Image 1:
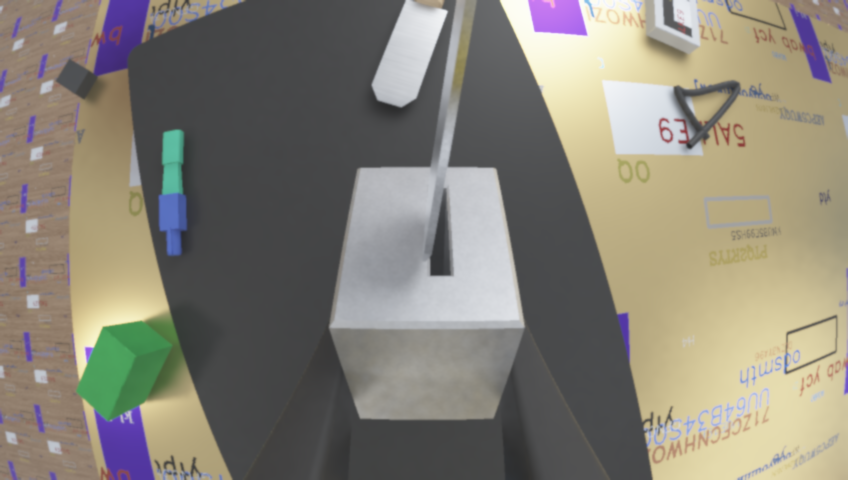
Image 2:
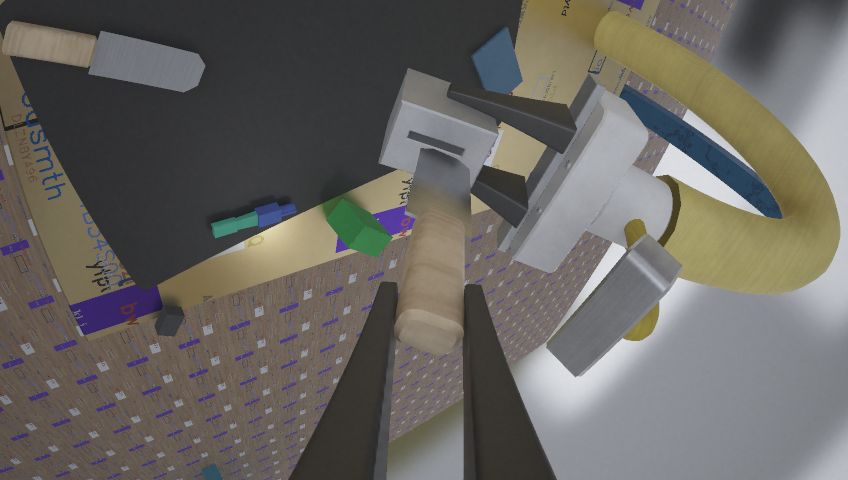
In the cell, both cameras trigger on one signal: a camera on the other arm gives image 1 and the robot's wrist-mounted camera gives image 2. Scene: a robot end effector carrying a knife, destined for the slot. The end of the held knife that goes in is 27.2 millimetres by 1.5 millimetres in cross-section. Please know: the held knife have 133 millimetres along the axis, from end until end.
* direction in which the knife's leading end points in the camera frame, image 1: [-0.12, 0.76, 0.64]
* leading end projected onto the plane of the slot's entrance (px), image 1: [425, 245]
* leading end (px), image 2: [445, 154]
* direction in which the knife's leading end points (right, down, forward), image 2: [0.08, -0.53, 0.84]
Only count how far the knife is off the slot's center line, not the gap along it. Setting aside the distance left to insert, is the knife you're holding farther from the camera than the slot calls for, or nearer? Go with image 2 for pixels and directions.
Farther
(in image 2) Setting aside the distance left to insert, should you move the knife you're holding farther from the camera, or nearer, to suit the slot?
Nearer
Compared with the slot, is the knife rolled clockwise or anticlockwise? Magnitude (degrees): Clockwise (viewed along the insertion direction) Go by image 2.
3° clockwise
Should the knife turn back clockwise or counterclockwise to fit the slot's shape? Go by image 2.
counterclockwise
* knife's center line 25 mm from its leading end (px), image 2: [443, 173]
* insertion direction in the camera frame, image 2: [0.03, -0.66, 0.75]
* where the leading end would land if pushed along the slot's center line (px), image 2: [445, 152]
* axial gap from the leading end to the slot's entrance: 2 mm
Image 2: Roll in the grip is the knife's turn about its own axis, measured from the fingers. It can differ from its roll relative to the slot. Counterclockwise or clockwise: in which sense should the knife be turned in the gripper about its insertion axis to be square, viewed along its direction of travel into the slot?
Counterclockwise
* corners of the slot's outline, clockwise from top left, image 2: [409, 131], [464, 149], [461, 156], [406, 138]
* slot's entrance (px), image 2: [436, 143]
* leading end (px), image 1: [425, 240]
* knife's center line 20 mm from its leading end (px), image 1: [437, 164]
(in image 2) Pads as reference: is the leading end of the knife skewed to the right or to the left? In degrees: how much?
3° right
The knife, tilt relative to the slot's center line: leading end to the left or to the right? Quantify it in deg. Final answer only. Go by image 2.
2° right
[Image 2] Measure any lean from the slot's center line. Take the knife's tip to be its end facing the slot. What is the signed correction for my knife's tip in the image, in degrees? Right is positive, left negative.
-2°
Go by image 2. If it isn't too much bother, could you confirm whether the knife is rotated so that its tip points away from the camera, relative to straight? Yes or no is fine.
Yes
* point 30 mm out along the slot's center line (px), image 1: [441, 115]
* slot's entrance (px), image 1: [439, 225]
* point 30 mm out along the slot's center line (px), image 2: [435, 174]
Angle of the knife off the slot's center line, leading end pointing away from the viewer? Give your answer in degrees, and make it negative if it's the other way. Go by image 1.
-6
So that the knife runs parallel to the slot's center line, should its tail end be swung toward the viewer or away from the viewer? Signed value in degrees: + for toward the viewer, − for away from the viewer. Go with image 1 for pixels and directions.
6
